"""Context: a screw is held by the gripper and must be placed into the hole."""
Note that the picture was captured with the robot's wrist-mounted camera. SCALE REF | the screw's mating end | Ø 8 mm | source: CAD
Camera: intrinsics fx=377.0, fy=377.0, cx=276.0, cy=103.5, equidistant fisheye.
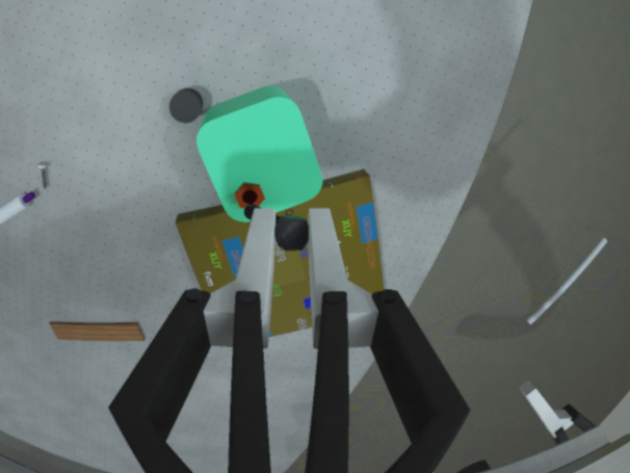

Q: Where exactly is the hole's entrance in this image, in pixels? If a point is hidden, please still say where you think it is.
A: [249, 197]
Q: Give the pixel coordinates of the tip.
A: [250, 211]
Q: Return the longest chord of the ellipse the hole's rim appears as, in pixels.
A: 16
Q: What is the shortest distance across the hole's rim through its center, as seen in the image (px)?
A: 14
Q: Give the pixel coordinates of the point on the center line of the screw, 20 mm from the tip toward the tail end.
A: [266, 220]
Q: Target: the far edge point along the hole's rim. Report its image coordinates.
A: [250, 204]
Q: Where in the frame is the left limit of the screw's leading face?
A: [243, 212]
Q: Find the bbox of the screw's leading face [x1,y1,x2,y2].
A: [243, 203, 258, 219]
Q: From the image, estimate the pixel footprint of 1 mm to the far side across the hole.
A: 1.7
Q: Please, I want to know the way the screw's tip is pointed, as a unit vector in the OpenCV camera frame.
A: [-0.41, 0.07, 0.91]
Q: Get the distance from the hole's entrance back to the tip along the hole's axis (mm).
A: 17.3
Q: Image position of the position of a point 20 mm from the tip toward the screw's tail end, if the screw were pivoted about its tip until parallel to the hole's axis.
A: [252, 231]
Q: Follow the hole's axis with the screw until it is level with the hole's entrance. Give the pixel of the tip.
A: [249, 197]
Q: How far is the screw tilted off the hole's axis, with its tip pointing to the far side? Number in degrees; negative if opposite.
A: 13
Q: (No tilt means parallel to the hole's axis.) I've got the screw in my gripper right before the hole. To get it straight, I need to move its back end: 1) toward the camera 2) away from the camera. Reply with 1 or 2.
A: 2
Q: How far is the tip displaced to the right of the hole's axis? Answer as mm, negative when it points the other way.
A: -0.2
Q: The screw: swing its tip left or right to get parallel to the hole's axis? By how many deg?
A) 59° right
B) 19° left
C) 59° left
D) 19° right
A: D
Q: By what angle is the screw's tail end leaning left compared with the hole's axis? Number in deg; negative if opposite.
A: -19
